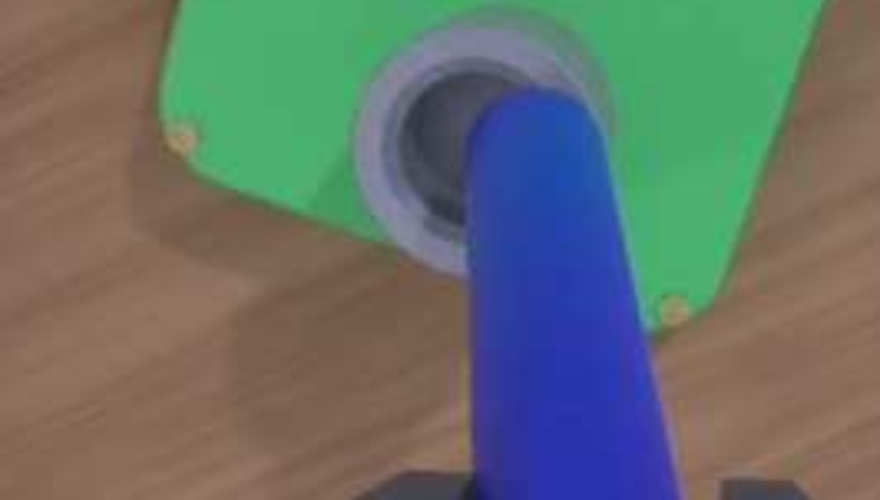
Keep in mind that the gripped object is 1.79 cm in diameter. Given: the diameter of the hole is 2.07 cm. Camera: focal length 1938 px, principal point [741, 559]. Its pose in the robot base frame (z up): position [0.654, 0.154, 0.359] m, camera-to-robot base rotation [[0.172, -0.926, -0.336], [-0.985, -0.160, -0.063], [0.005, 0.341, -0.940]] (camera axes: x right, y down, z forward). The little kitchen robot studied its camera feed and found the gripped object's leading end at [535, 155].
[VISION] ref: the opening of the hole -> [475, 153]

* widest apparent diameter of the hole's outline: 162 px
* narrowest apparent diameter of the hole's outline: 153 px
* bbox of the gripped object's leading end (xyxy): [465, 86, 604, 221]
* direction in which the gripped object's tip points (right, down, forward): [-0.13, -0.49, 0.86]
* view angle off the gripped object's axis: 18.1°
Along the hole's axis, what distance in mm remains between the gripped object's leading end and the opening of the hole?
Can't tell exactly from nearly end-on: roughly 0 to 10 mm. A side view would settle it.
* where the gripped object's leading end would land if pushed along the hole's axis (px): [539, 149]
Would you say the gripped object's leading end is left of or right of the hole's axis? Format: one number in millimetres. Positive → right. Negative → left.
+8
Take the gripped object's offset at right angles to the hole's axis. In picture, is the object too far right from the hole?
Yes
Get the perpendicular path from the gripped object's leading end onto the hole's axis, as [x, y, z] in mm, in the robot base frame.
[-2.0, 8.2, 0.0]
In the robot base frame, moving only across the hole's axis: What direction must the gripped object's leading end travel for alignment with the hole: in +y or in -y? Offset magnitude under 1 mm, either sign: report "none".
+y
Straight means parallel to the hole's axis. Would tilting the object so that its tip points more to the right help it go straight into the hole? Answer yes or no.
yes
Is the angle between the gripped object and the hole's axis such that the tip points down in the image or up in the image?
up
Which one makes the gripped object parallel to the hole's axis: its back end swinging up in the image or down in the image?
up
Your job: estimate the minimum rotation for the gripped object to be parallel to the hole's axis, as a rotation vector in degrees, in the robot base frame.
[-9, 9, 0]
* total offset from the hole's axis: 8 mm
